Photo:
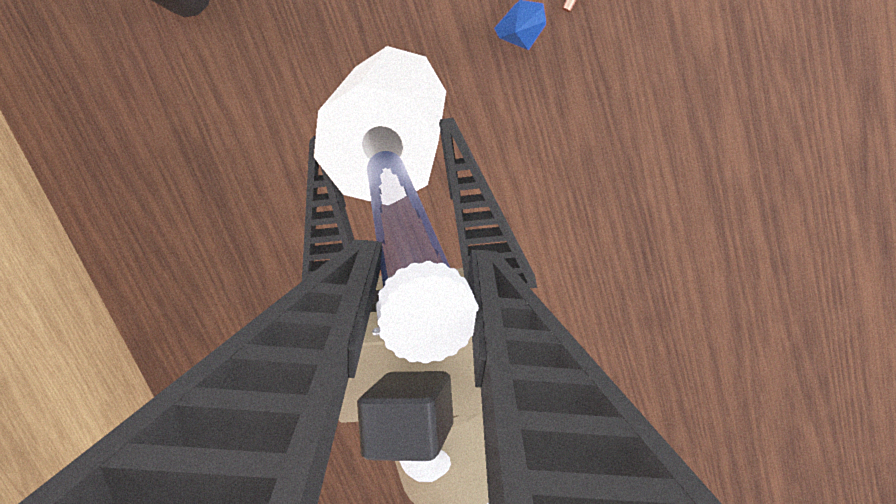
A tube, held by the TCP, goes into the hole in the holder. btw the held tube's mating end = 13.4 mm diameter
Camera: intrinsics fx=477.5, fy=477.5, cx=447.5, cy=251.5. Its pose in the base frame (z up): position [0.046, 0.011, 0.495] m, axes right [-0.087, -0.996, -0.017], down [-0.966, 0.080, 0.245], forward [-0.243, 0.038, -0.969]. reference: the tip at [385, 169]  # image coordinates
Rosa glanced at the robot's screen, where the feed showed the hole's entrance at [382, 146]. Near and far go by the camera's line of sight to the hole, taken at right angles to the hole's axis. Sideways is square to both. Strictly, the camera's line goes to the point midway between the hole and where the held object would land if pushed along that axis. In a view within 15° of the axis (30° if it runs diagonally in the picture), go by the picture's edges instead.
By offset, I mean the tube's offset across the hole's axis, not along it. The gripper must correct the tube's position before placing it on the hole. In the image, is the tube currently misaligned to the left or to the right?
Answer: To the right
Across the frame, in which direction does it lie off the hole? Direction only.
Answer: right
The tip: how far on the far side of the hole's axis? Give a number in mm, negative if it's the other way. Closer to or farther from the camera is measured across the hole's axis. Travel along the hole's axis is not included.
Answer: +3
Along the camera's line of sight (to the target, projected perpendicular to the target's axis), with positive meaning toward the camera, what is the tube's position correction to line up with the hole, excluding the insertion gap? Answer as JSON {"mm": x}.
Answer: {"mm": 3}
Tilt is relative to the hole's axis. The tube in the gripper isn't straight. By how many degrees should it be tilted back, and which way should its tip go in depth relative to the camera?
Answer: 14.2°, tip toward the camera
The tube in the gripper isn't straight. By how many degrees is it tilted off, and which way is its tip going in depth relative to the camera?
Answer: 14.2°, tip away from the camera
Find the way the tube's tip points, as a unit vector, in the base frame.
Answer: [0.19, 0.19, -0.96]
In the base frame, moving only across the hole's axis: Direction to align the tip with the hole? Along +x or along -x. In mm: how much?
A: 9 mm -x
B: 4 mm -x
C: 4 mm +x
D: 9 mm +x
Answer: C
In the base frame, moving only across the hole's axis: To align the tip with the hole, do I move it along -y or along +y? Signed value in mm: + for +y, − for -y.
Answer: +2
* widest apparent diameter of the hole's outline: 42 px
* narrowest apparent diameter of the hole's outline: 38 px
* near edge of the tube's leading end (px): [391, 153]
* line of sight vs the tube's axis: 14.6 degrees
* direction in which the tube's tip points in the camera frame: [-0.19, -0.40, 0.90]
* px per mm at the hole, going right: 2.8
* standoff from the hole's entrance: 11 mm
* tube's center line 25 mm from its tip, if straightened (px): [373, 202]
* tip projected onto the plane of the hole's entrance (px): [390, 157]
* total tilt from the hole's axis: 16.3 degrees
